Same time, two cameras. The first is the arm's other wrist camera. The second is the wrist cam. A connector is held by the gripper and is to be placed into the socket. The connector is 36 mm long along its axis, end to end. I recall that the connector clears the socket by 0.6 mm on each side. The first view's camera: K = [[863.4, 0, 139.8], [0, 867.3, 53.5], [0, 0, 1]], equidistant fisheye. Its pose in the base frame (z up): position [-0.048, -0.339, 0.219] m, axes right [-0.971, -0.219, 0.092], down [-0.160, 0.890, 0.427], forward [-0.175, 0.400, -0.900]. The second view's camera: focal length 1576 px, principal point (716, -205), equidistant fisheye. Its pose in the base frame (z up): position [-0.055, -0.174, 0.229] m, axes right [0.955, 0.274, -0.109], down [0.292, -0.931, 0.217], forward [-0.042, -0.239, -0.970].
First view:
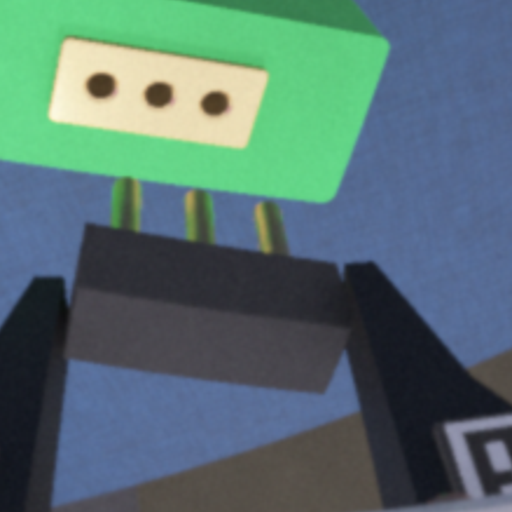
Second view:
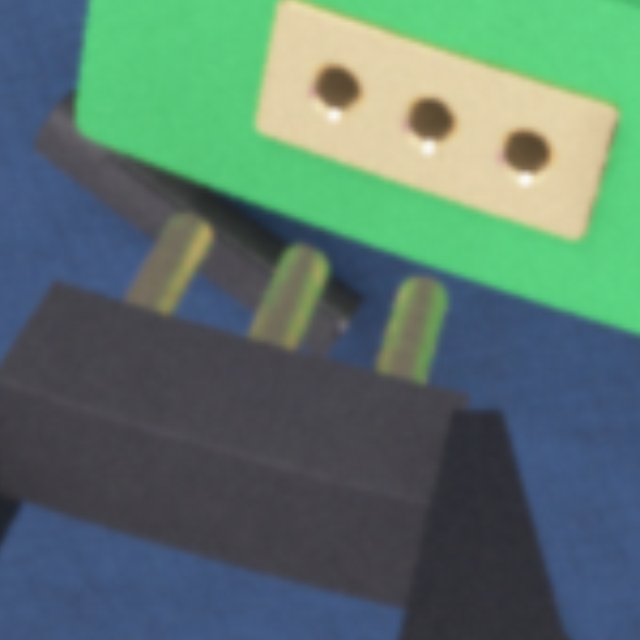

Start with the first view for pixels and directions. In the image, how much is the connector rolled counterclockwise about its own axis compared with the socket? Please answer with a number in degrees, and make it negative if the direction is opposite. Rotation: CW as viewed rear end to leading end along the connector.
1
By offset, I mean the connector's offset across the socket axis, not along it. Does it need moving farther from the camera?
No.
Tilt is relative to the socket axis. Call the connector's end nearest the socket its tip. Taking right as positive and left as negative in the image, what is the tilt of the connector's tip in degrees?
6°
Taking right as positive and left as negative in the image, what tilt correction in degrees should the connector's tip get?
-6°
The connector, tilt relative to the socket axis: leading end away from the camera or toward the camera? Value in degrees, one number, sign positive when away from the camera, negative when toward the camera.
4
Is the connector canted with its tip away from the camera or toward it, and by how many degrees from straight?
Tip away from the camera, 4°
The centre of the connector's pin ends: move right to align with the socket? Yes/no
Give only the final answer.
No
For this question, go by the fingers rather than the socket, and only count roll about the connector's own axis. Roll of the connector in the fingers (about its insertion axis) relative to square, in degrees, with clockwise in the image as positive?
14°
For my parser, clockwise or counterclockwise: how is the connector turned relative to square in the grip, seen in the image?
clockwise
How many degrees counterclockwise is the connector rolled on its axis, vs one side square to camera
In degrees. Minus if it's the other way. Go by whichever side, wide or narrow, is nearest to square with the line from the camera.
-17
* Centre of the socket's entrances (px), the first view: (159, 96)
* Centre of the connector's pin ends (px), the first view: (198, 201)
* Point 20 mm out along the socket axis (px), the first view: (171, 148)
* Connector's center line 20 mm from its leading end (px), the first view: (203, 273)
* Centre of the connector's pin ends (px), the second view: (305, 266)
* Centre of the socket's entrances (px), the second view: (429, 123)
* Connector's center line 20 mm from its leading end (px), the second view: (254, 386)
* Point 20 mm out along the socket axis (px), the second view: (378, 199)
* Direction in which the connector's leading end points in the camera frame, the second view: [0.00, -0.27, 0.96]
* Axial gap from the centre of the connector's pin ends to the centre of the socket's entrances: 36.3 mm
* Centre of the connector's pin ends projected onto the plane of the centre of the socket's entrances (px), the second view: (409, 118)
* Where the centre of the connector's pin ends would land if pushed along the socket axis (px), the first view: (171, 98)
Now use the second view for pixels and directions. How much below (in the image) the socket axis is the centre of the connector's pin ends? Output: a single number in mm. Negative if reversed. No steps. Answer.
-0.5
